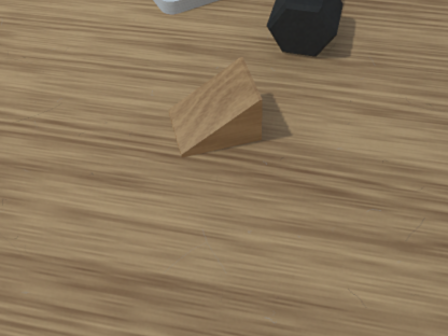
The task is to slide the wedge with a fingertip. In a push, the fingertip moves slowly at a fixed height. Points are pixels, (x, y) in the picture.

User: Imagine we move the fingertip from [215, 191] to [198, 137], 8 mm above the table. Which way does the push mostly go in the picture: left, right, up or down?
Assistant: up

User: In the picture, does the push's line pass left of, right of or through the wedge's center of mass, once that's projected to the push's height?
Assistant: Left of it

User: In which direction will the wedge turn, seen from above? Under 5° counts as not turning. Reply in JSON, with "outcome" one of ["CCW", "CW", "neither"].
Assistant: {"outcome": "CW"}
